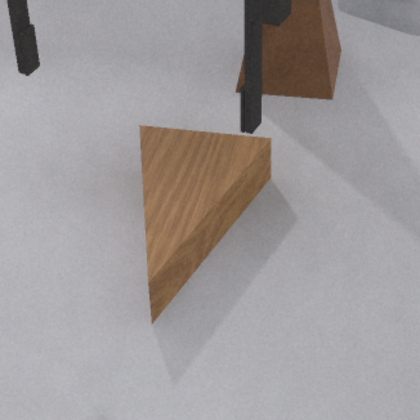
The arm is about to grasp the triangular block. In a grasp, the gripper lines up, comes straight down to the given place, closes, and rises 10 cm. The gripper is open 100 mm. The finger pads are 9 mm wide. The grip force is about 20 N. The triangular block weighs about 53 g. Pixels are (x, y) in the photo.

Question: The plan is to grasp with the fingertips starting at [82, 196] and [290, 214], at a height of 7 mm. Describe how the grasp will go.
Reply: It's held firmly, and lifts cleanly.
